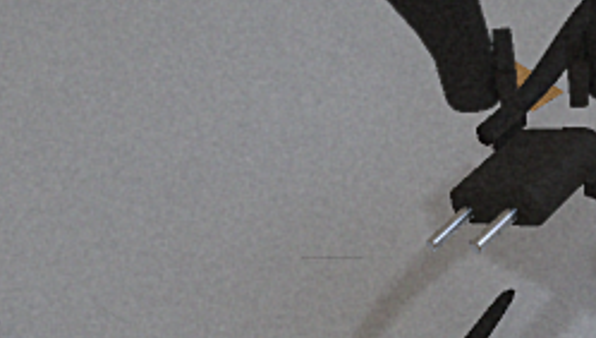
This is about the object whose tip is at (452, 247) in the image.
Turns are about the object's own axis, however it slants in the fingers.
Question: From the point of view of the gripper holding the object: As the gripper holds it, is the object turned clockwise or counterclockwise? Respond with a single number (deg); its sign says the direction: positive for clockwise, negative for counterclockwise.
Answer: +29
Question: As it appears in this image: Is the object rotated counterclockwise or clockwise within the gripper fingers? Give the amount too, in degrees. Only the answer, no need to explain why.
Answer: 29 deg counterclockwise
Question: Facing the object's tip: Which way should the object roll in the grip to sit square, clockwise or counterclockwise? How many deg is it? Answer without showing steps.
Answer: 29 deg clockwise
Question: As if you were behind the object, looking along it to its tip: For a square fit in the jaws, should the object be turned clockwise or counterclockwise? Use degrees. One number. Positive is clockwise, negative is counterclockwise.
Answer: -29
